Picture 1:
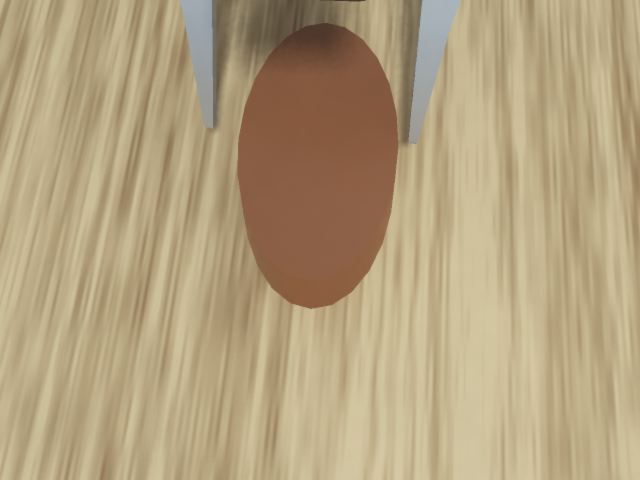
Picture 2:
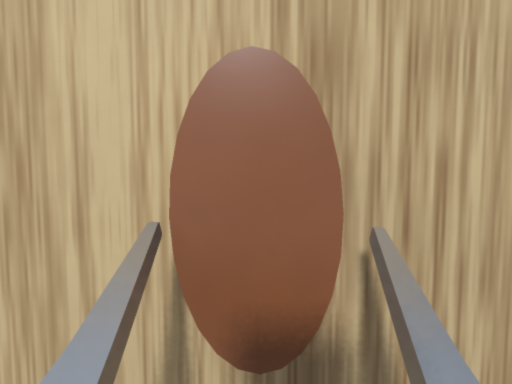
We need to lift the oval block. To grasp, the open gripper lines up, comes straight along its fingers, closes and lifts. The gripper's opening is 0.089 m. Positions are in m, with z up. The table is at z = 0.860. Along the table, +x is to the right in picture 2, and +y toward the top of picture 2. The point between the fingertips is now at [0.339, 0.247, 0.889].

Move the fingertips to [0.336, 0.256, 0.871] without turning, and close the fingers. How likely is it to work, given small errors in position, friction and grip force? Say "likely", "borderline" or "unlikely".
likely

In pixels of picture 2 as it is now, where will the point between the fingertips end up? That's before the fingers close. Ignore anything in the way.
[258, 203]

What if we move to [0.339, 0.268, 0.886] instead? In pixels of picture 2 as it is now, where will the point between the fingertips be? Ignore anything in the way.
[265, 180]
